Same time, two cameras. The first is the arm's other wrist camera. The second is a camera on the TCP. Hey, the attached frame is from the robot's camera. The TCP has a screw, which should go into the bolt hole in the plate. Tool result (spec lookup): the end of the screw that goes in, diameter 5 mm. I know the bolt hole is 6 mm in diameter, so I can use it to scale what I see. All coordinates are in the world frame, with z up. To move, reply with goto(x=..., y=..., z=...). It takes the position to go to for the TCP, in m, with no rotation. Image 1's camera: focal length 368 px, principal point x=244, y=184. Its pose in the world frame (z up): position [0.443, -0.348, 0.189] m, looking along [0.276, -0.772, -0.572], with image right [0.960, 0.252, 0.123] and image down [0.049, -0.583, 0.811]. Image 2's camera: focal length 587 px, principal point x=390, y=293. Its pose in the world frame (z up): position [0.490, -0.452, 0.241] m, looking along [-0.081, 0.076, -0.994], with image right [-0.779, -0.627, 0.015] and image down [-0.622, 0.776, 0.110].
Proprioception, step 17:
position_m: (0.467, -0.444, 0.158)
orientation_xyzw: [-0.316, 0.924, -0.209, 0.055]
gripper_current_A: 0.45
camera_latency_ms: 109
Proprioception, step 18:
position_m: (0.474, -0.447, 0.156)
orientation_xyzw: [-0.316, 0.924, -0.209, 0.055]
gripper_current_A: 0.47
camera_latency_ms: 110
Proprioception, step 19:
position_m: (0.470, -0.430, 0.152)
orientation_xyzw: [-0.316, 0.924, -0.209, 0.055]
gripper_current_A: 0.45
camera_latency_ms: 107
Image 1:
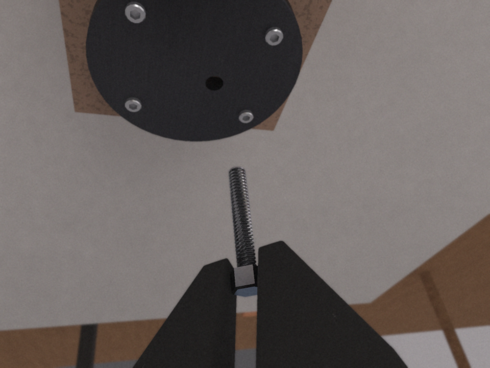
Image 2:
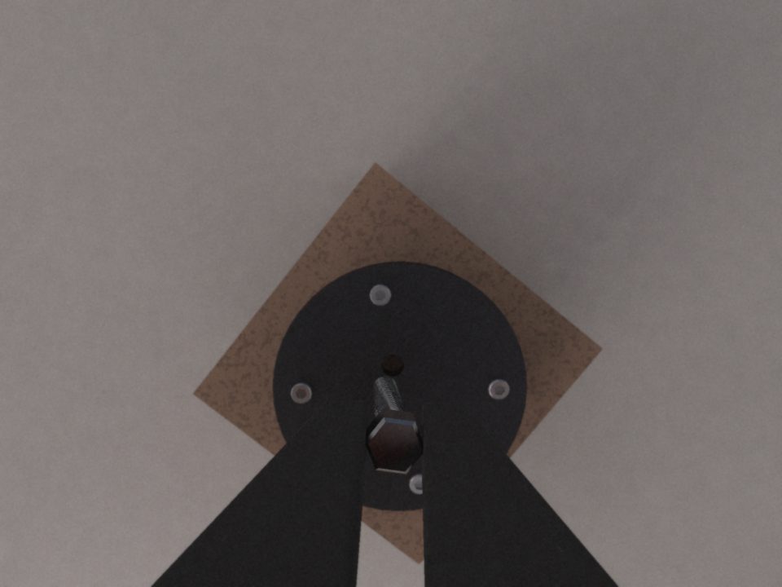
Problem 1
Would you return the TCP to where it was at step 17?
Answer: goto(x=0.467, y=-0.444, z=0.158)
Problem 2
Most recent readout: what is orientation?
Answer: [-0.316, 0.924, -0.209, 0.055]
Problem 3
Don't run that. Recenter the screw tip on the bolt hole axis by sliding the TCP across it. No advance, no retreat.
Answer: goto(x=0.466, y=-0.428, z=0.152)
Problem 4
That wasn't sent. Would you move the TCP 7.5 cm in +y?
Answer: goto(x=0.470, y=-0.355, z=0.152)
